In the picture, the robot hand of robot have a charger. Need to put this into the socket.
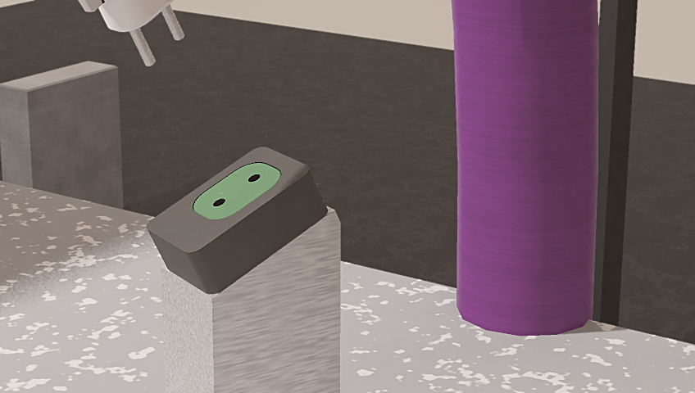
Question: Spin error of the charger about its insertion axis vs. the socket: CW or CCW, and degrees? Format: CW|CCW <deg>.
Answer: CCW 18.2

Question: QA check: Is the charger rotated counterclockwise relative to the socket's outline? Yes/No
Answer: Yes

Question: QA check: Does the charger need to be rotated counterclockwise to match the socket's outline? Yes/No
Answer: No

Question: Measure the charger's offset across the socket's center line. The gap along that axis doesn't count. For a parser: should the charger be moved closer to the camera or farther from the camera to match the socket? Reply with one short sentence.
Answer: It should be moved closer to the camera.

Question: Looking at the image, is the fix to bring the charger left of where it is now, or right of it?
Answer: The fix is to bring it right.

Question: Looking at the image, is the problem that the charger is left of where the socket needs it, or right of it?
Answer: It's left of it.

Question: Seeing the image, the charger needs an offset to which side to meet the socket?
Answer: The right
